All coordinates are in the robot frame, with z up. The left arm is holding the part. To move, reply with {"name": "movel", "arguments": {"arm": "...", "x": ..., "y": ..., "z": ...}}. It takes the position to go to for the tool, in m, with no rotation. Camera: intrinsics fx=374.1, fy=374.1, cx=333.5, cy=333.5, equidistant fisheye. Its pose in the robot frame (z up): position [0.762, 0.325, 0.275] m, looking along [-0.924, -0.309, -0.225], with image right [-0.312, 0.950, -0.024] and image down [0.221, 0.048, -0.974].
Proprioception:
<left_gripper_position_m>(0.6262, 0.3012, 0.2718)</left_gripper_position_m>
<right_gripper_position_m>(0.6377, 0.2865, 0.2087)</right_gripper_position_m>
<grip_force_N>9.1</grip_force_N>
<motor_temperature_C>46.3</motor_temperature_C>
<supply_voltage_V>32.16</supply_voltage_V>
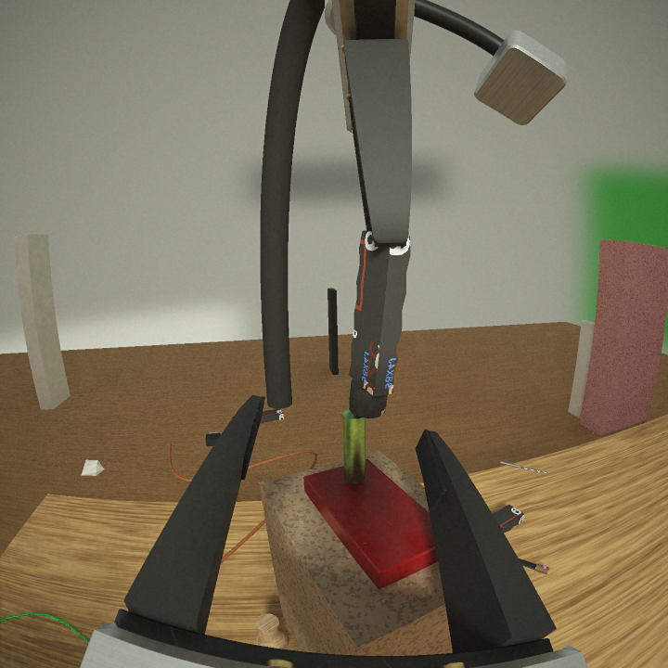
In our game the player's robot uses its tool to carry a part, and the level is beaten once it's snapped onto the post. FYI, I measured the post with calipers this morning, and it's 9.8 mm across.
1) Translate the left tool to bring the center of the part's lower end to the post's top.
{"name": "movel", "arguments": {"arm": "left", "x": 0.6256, "y": 0.2955, "z": 0.2707}}

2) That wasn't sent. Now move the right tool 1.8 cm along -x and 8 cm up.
{"name": "movel", "arguments": {"arm": "right", "x": 0.6197, "y": 0.2865, "z": 0.2887}}
